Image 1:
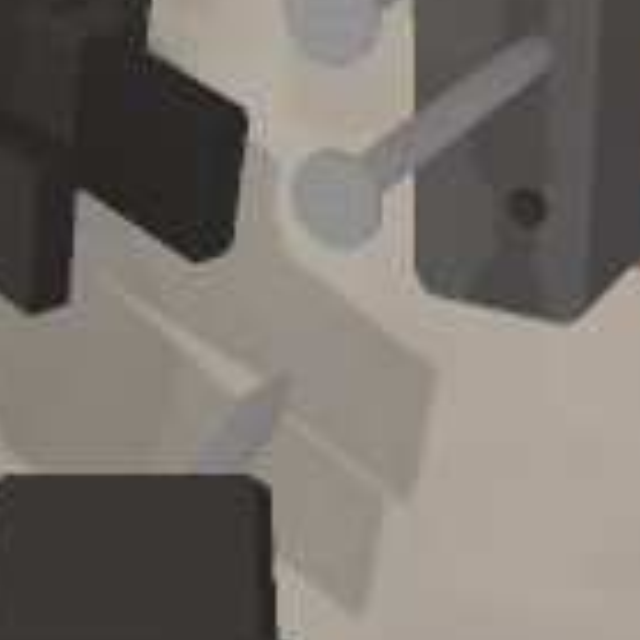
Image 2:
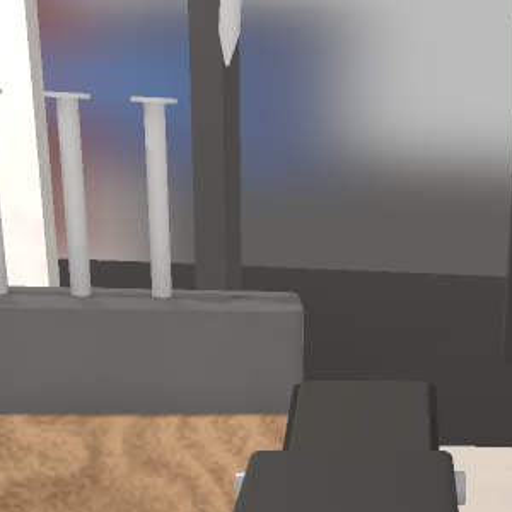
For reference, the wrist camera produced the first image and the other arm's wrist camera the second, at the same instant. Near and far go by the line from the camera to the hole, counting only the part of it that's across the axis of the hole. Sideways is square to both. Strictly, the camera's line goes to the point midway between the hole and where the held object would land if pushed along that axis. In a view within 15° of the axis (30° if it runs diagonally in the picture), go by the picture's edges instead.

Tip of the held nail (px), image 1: (286,375)
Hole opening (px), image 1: (526,207)
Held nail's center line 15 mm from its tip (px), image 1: (229,454)
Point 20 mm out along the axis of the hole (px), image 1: (450,273)
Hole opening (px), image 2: (240,296)
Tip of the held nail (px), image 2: (227,65)
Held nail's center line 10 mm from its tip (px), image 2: (229,18)
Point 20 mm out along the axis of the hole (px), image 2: (239,215)
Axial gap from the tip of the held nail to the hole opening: 53 mm
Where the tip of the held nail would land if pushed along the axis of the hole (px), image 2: (230,298)
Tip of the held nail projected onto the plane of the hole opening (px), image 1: (513,186)
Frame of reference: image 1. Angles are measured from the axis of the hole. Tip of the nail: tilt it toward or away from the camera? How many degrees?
Toward, 3°
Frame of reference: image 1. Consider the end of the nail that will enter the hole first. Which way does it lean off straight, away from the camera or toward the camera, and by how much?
Away from the camera, 3°
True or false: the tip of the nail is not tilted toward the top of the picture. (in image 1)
False
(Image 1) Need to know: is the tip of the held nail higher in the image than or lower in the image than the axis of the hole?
Higher
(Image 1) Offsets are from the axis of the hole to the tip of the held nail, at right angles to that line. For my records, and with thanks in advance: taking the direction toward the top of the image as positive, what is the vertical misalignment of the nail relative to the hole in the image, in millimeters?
+3 mm
